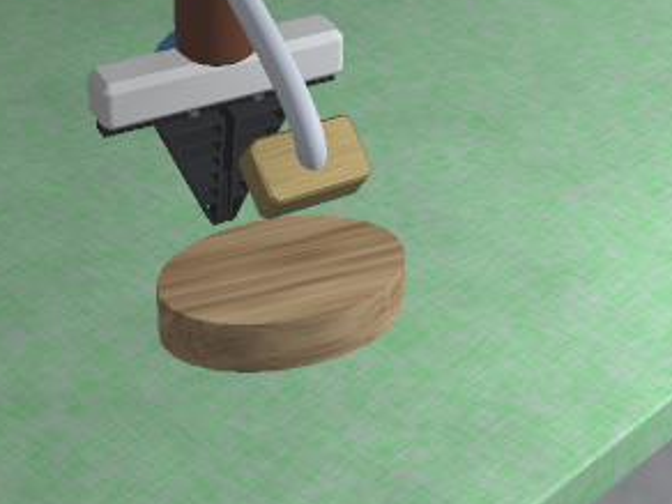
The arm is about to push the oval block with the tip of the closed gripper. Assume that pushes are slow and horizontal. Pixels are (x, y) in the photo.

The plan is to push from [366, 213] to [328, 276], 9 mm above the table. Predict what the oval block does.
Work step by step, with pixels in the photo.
In the photo, it goes mostly down.
The center of mass is at [282, 291]. Projected to the push's height, it's at [282, 300].
The push's line passes right of the center of mass.
Pushing down, right of the center of mass, turns it clockwise.
Answer: It slides, and turns clockwise by about 10° (seen from above).
